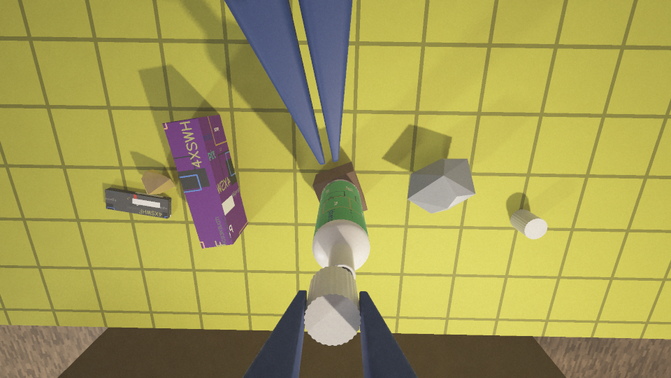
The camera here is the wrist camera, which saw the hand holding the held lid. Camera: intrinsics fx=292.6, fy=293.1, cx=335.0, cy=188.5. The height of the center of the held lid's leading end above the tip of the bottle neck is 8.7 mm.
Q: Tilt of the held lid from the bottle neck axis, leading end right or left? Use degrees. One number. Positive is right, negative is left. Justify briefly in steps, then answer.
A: Leading end at [333, 287]
20 mm back along its center line: [332, 314]
If it were straight, that would be at [332, 320]
The difference has a component of 0.4 px right
At about 2.66 px/mm, that's 0.4 / 2.66 = 0.2 mm
Its back end leans asin(0.2 / 20) = 1° that way, so its leading end points left
Answer: -1
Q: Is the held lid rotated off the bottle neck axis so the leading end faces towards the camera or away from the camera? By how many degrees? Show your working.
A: Leading end at [333, 287]
20 mm back along its center line: [332, 314]
If it were straight, that would be at [332, 320]
The difference has a component of 5.6 px towards the camera
At about 2.2 px/mm, that's 5.6 / 2.2 = 2.5 mm
Its back end leans asin(2.5 / 20) = 7° that way, so its leading end points away from the camera
Answer: 7° away
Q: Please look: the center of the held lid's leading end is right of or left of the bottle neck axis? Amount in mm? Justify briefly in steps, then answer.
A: Leading end at [333, 287], bottle neck at [341, 276]
Gap along the axis ≈ 8.7 mm
Pushed straight on, it lands at [333, 276]
Its miss has a component of 7.9 px left
Scale that way ≈ 2.13 px/mm
Offset = 7.9 / 2.13 = 3.7 mm
Answer: 3.7 mm left
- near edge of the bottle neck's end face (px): [341, 264]
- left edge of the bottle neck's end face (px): [327, 276]
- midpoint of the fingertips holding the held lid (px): [332, 299]
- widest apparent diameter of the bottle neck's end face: 28 px
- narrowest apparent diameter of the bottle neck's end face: 24 px
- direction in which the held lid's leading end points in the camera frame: [0.00, -0.17, 0.99]
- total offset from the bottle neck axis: 3.7 mm
